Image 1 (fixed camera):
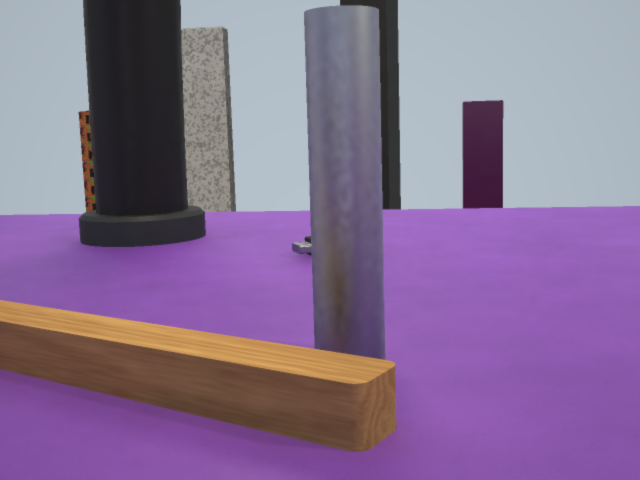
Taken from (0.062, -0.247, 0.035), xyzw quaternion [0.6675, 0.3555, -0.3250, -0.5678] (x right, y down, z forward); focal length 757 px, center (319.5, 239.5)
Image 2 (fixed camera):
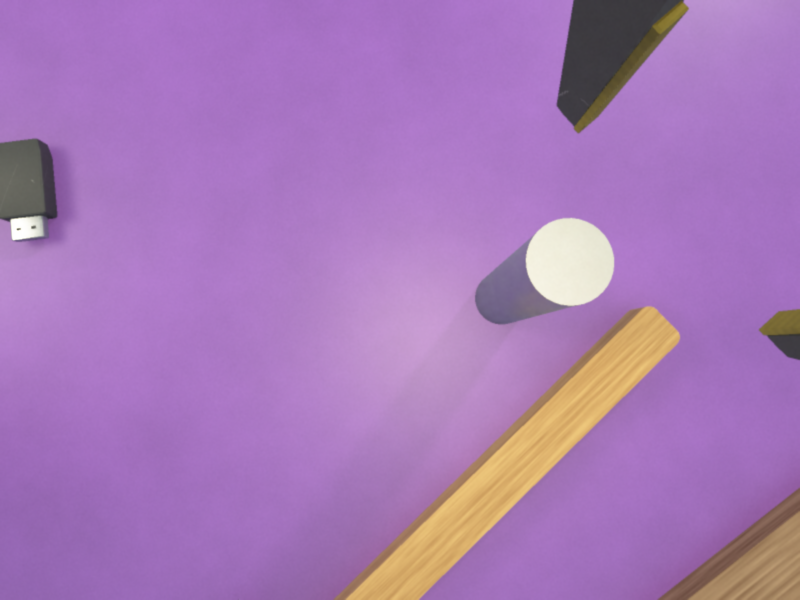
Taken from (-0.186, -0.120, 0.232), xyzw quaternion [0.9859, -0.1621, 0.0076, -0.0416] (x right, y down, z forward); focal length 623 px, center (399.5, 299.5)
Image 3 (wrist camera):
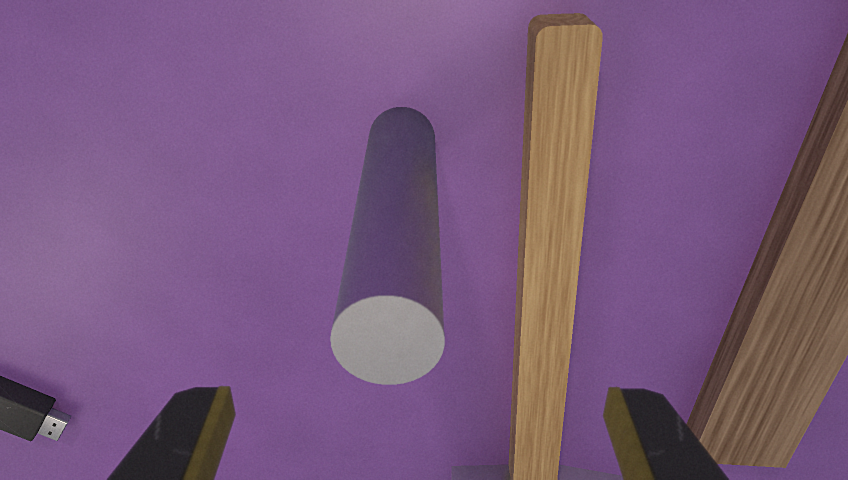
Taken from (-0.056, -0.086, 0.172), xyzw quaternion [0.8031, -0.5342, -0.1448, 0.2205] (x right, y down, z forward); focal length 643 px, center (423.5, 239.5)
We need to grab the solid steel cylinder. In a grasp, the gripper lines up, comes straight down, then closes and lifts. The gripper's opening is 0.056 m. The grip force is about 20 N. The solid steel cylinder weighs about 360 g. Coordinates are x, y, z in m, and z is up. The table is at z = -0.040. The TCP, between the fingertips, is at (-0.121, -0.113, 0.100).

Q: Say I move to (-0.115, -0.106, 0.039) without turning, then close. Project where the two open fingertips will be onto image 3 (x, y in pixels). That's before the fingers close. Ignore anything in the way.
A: (281, 175) and (528, 176)

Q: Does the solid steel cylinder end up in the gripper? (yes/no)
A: no
